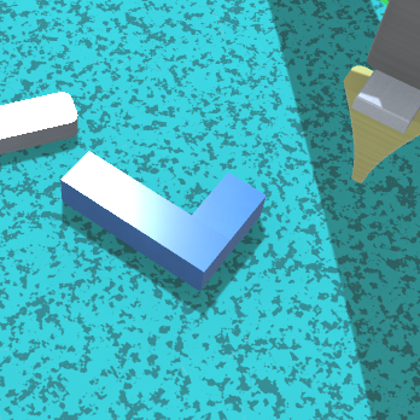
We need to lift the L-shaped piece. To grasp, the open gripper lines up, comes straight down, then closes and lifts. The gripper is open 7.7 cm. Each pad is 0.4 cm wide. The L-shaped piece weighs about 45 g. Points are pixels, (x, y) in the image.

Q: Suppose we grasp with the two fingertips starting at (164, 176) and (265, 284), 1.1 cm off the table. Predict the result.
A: It's held firmly, and lifts cleanly.
